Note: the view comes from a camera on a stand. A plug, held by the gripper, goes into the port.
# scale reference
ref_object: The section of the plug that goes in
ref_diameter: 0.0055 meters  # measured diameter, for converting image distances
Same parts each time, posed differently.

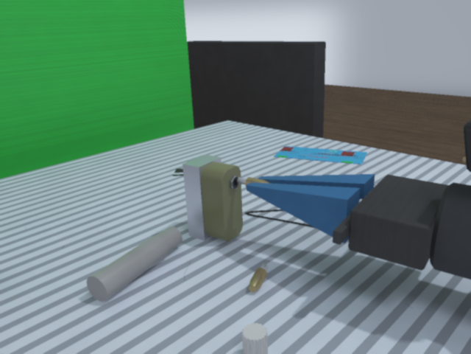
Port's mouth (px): [235, 182]
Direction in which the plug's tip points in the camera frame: [-0.81, -0.17, 0.56]

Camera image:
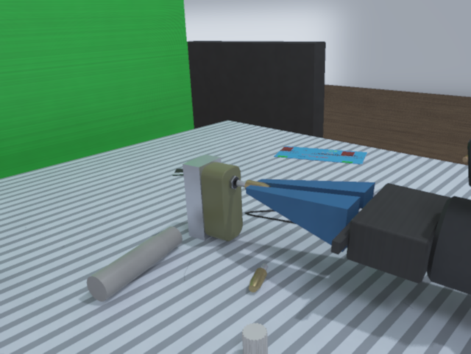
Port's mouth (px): [235, 182]
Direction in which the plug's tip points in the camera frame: [-0.83, -0.16, 0.54]

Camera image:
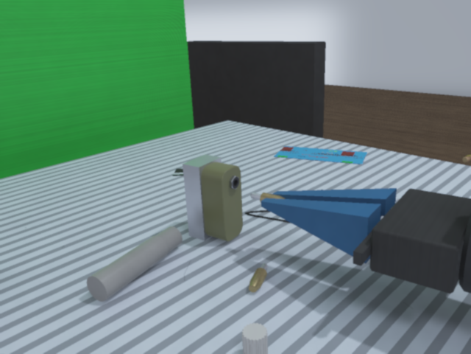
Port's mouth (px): [235, 182]
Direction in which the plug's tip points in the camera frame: [-0.85, -0.18, 0.50]
